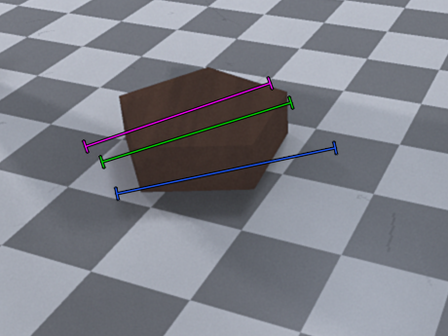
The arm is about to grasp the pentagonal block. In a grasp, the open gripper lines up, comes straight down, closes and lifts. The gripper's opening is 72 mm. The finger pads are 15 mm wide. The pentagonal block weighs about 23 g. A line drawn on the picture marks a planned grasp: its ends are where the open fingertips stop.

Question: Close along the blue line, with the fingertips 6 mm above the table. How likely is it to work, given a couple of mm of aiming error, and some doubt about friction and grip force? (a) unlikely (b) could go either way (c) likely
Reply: c
